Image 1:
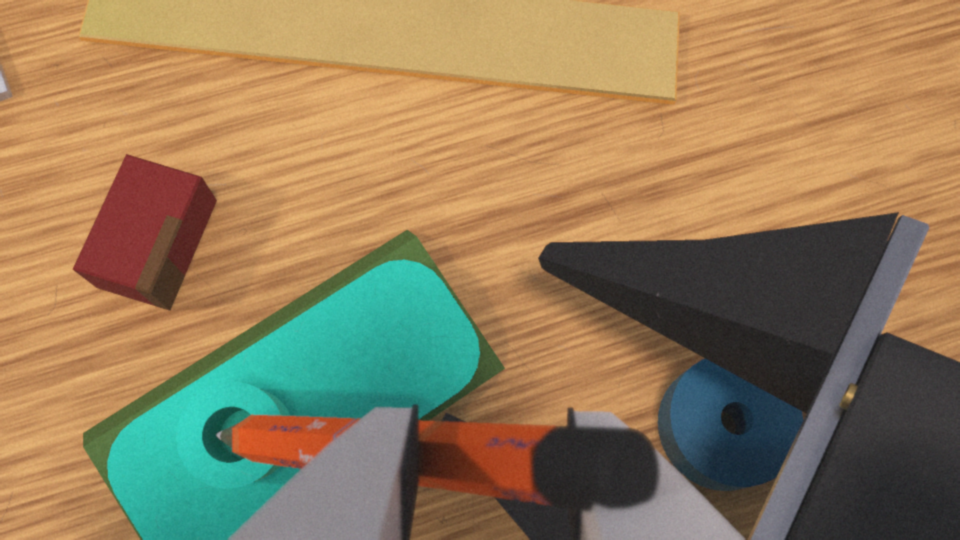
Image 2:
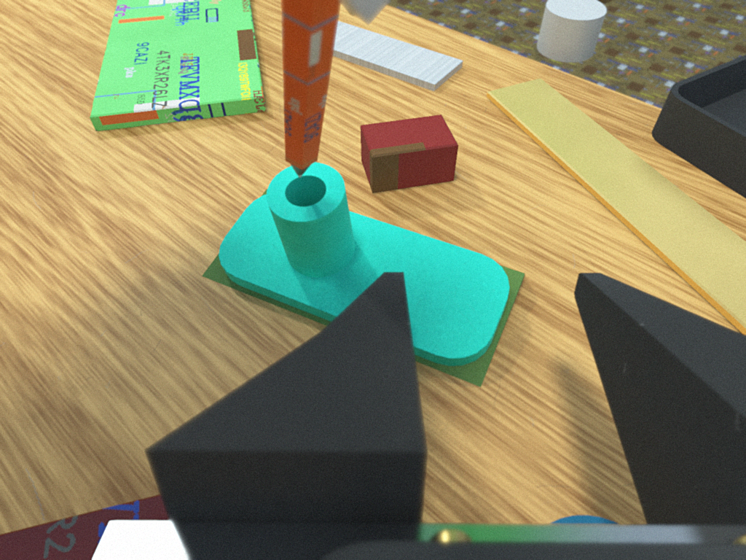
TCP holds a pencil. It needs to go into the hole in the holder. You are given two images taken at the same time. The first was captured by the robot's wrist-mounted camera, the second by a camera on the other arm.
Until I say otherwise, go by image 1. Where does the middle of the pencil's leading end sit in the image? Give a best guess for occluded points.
(218, 435)

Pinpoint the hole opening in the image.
(230, 434)

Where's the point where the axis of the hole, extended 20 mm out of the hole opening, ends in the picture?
(215, 434)

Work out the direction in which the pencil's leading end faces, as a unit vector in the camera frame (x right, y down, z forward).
[-0.58, 0.11, 0.81]

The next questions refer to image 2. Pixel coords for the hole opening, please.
(305, 190)

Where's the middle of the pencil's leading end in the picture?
(299, 175)

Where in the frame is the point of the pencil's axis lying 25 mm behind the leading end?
(301, 141)

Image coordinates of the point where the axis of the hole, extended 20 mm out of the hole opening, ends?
(291, 136)

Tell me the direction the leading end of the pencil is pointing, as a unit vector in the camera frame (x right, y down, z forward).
[-0.15, 0.12, 0.98]

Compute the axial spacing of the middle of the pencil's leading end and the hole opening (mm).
5

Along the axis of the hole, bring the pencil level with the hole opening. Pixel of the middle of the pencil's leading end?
(302, 187)

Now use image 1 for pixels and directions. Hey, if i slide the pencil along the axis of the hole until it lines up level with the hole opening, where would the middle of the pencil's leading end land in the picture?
(222, 435)

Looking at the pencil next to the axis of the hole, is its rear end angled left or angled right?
Right

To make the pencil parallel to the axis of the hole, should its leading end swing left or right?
Right

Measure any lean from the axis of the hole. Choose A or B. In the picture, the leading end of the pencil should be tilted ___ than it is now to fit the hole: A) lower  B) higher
A

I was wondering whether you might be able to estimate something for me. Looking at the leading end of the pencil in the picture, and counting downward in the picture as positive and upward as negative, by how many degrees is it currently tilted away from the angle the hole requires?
-2°

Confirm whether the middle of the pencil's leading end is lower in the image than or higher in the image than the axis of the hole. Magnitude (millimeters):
0 mm
